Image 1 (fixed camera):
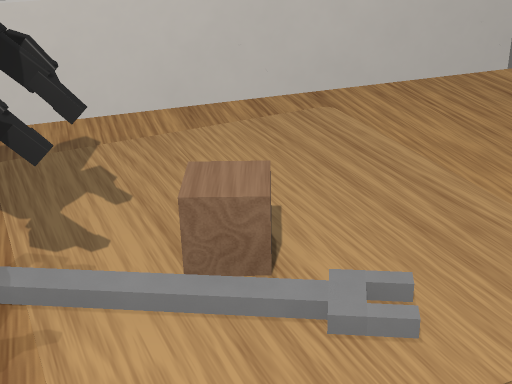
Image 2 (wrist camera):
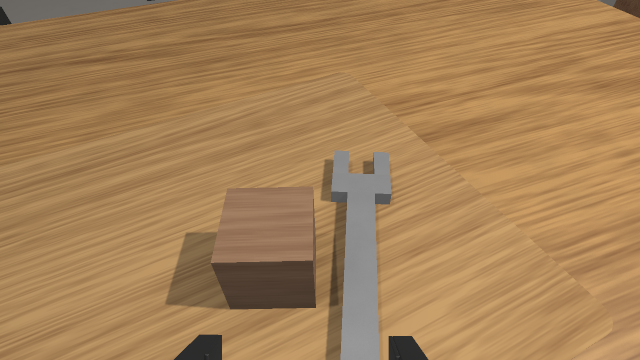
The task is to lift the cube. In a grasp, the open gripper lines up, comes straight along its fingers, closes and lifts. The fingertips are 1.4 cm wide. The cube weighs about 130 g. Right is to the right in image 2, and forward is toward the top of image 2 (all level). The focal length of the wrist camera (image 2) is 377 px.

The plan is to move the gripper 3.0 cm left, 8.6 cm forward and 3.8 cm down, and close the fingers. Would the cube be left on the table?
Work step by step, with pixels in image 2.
Open fingertips: (211, 230) and (313, 229)
Their height above the table: 6.6 cm
Way in: clear.
Between the pads: nothing. They close 0.2 cm short of it.
Answer: Yes
